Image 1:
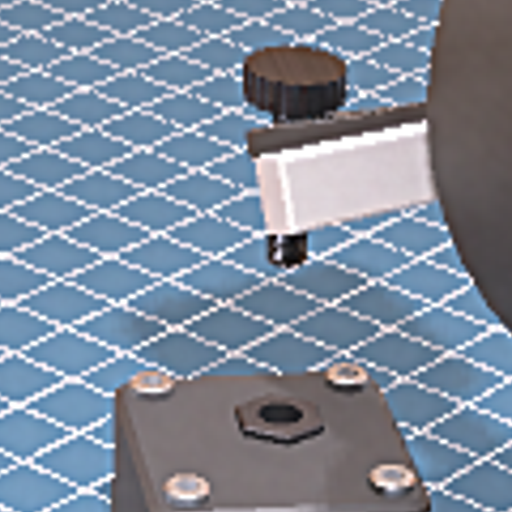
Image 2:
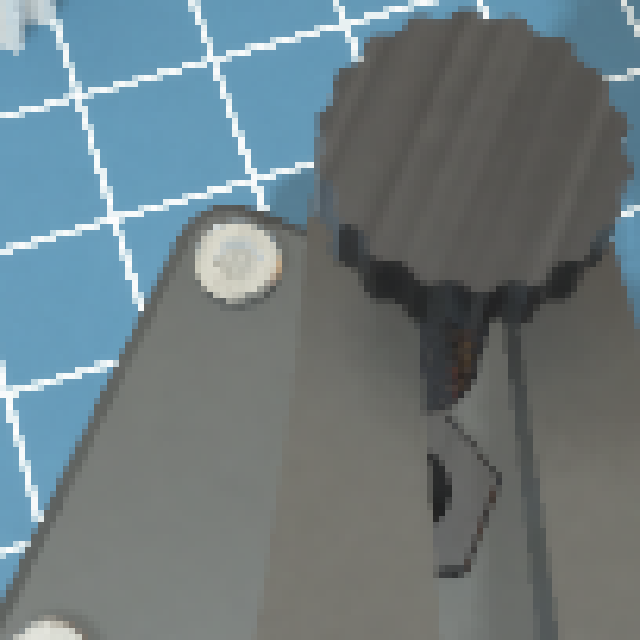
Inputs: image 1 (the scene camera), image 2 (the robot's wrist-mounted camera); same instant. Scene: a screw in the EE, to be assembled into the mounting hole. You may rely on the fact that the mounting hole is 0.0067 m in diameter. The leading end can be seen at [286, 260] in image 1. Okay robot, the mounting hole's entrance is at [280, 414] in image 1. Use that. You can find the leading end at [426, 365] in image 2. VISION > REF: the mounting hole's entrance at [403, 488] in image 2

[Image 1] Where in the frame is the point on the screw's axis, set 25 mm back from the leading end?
[294, 95]
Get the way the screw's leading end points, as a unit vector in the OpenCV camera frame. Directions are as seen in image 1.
[-0.09, 0.81, 0.57]
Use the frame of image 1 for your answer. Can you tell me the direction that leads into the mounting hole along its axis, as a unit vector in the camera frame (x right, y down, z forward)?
[-0.08, 0.81, 0.58]
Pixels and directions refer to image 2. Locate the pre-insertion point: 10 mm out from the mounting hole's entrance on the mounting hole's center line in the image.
[412, 444]
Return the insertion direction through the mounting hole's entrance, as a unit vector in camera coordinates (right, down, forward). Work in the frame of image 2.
[0.01, 0.51, 0.86]
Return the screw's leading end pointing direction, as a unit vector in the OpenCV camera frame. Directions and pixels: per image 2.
[0.00, 0.51, 0.86]
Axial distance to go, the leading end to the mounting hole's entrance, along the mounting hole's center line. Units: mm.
25 mm
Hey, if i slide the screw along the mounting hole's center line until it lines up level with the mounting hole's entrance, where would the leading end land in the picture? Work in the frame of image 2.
[401, 486]
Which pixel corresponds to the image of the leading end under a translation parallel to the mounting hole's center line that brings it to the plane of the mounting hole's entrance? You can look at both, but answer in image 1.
[278, 413]
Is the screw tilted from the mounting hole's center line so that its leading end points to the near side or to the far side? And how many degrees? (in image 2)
0°
